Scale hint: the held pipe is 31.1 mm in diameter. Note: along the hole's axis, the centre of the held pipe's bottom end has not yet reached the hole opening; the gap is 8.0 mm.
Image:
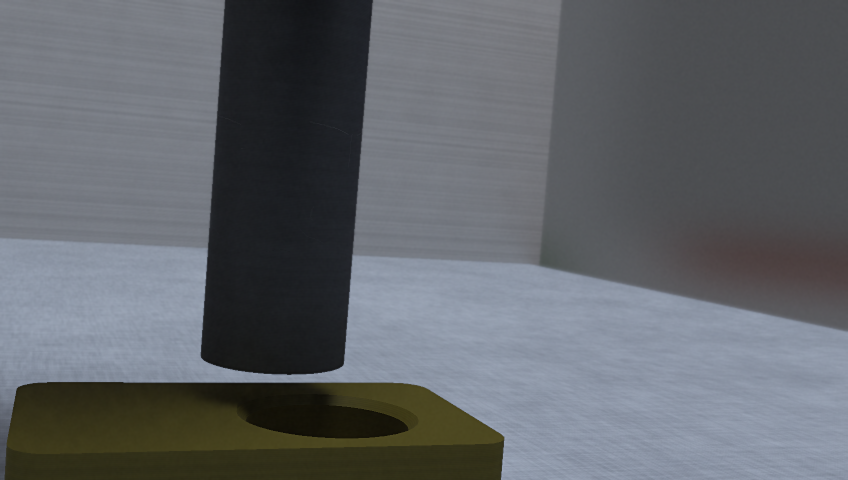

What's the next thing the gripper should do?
Move the held pipe 12 mm right and 16 mm closer to the camera. Then slide it straight in.
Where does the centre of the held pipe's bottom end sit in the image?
[273, 358]
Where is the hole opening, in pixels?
[328, 414]
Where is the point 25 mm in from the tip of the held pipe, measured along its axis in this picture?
[281, 245]
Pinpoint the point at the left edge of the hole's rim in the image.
[246, 410]
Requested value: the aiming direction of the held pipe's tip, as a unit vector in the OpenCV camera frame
[-0.08, 0.99, 0.07]
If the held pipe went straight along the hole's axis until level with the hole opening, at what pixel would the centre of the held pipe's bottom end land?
[270, 394]
